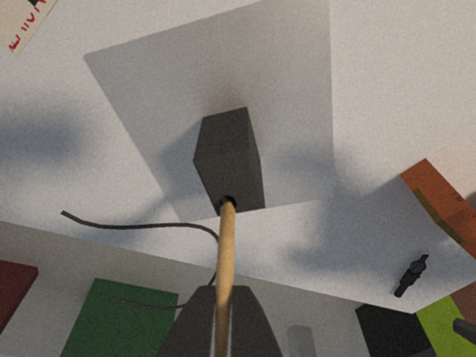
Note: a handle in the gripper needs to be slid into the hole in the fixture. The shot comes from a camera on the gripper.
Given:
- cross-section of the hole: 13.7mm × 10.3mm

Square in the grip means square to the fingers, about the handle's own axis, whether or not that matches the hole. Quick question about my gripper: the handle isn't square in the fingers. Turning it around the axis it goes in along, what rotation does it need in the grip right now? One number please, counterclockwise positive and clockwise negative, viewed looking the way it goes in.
-15°

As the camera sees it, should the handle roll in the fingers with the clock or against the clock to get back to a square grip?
with the clock

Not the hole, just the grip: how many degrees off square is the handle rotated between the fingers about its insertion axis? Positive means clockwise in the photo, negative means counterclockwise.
-15°
